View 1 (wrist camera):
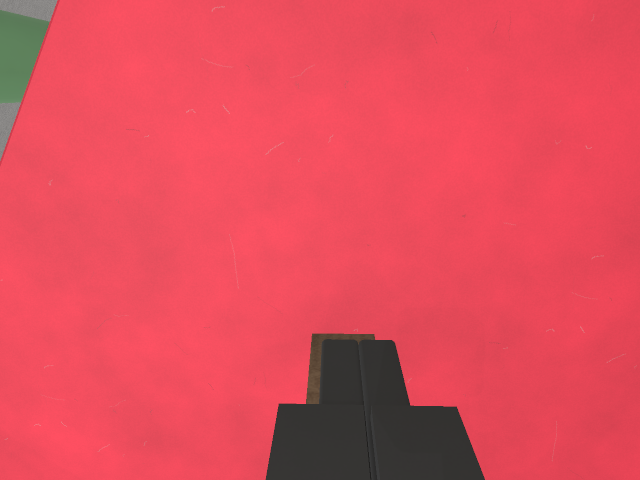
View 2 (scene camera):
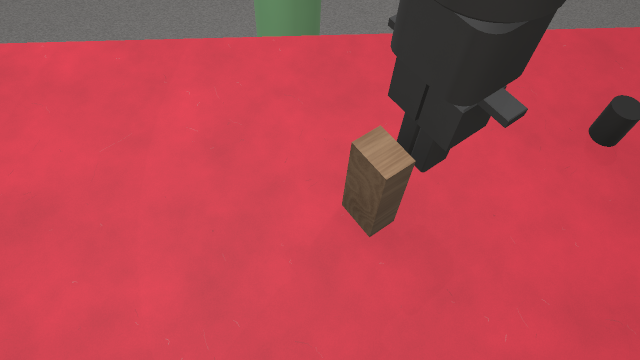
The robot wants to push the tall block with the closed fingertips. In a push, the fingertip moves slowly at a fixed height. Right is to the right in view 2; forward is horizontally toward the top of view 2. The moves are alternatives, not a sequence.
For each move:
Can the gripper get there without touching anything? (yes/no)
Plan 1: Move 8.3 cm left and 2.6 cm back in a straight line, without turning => no
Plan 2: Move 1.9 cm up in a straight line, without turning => yes
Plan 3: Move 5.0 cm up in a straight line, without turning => yes
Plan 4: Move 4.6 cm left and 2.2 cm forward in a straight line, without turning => no
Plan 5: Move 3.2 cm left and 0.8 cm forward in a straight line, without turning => no
